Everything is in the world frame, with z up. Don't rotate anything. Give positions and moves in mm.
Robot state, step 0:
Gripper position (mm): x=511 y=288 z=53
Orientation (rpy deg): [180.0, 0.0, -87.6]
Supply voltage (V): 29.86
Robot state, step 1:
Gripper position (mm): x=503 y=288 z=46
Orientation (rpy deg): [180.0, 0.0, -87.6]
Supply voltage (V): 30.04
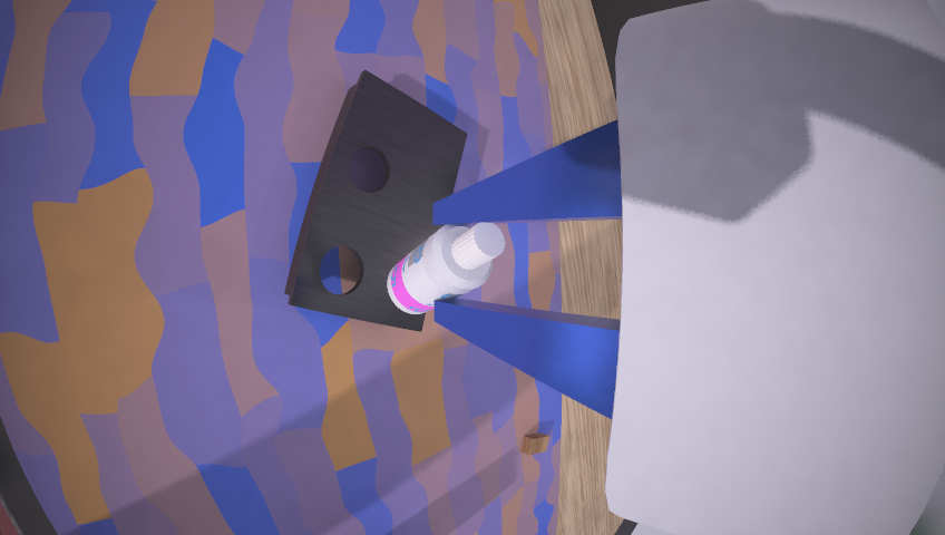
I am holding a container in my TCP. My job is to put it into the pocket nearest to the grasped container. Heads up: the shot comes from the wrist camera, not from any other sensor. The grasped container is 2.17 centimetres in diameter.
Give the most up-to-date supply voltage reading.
30.04 V
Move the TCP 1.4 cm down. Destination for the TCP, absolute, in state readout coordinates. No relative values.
x=503 y=288 z=32
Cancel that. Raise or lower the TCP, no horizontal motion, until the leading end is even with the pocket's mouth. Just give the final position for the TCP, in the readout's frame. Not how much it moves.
x=503 y=288 z=6
